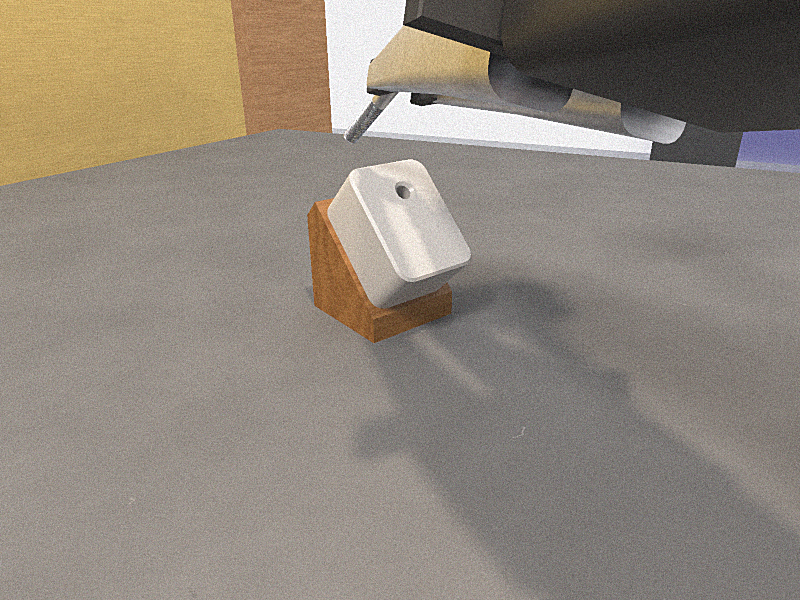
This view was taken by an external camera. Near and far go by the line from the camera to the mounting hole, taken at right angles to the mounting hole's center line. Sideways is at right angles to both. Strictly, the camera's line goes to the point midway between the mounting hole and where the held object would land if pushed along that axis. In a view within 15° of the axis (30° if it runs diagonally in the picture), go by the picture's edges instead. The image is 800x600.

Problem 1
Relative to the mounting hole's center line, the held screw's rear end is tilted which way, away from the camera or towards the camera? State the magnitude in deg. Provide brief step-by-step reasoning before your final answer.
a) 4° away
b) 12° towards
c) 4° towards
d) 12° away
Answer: Leading end at (350, 137)
20 mm back along its center line: (377, 105)
If it were straight, that would be at (370, 102)
The difference has a component of 2.4 px away from the camera
At about 1.86 px/mm, that's 2.4 / 1.86 = 1.3 mm
Its rear end leans asin(1.3 / 20) = 4° that way, so its leading end points towards the camera
Answer: a
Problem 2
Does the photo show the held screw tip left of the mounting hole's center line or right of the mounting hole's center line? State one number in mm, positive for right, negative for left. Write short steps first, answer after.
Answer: Leading end at (350, 137), mounting hole at (404, 190)
Gap along the axis ≈ 8.6 mm
Pushed straight in, it lands at (341, 151)
Its miss has a component of 74.0 px left
Scale that way ≈ 2.52 px/mm
Offset = 74.0 / 2.52 = 29.4 mm
Answer: -29.4
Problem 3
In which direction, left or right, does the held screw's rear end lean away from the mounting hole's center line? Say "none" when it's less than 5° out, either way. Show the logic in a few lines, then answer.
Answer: Leading end at (350, 137)
20 mm back along its center line: (377, 105)
If it were straight, that would be at (370, 102)
The difference has a component of 6.8 px right
At about 2.86 px/mm, that's 6.8 / 2.86 = 2.4 mm
Its rear end leans asin(2.4 / 20) = 7° that way, so its leading end points left
Answer: right
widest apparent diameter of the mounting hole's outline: 16 px
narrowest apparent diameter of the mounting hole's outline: 11 px
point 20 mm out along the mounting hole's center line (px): (428, 161)
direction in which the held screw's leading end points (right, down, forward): [-0.55, 0.38, 0.74]
